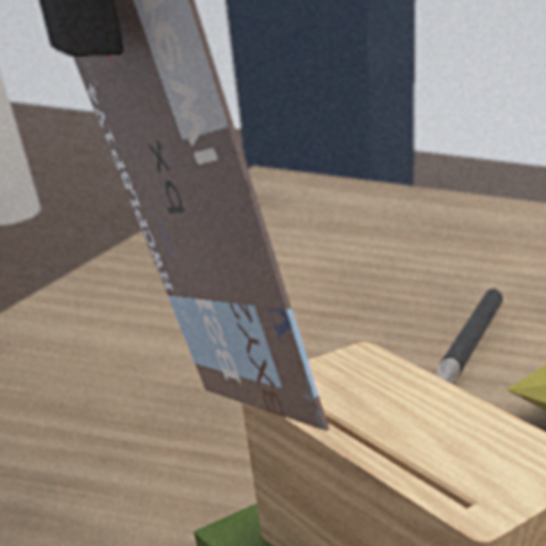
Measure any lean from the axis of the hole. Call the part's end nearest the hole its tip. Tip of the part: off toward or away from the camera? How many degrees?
Toward, 11°
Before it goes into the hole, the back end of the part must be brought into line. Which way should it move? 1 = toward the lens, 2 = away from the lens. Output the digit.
1
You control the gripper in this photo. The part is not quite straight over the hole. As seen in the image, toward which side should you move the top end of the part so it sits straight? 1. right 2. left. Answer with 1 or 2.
1
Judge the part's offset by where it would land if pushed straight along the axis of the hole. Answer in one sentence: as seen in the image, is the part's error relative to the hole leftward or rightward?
Its error is leftward.
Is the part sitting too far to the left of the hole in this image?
Yes
